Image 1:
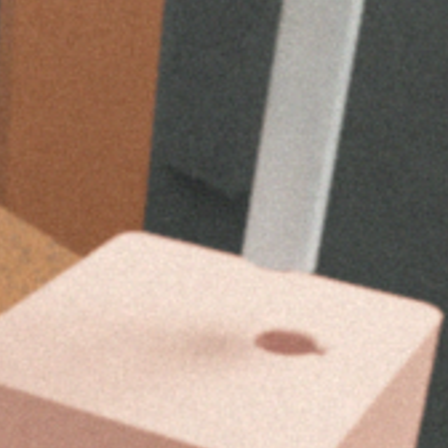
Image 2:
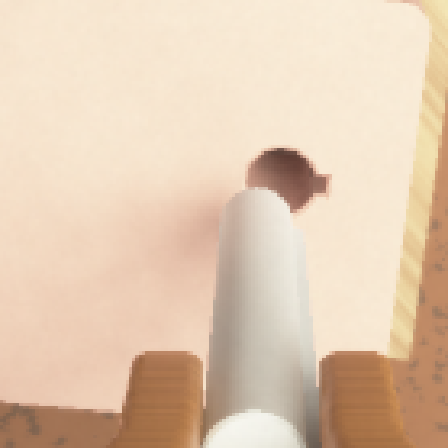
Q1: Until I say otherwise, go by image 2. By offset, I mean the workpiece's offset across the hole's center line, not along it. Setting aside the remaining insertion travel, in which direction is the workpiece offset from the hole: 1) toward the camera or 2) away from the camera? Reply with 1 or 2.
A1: 2
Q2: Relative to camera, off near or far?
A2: Far
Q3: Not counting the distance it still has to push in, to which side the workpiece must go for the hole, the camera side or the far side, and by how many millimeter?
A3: To the camera side, 1 mm.
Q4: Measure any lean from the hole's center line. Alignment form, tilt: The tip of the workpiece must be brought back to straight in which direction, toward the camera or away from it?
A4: The tip must be brought back 4° toward the camera.
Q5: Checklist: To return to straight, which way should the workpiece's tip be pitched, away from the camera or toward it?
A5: The tip should be pitched 4° toward the camera.
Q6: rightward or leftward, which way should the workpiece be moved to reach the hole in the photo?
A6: rightward
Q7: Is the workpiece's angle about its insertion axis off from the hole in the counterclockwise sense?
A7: No.
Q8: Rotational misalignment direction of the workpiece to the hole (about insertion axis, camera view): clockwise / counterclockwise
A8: clockwise
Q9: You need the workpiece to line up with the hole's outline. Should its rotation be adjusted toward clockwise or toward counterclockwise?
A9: It should be adjusted toward counterclockwise.
